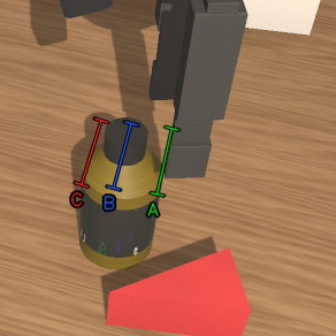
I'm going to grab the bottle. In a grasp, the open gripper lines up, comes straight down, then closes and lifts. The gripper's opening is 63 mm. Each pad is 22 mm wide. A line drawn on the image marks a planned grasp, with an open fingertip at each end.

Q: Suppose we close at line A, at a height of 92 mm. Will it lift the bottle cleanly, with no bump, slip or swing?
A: No.
